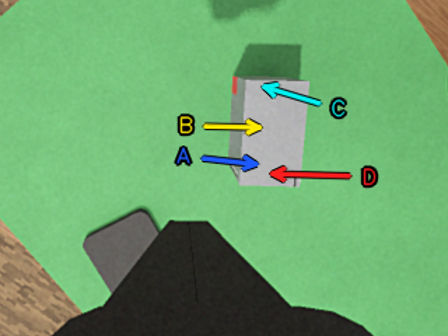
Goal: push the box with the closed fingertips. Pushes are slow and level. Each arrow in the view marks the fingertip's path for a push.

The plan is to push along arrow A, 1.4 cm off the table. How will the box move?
It slides, and turns counterclockwise by about 40° (seen from above).
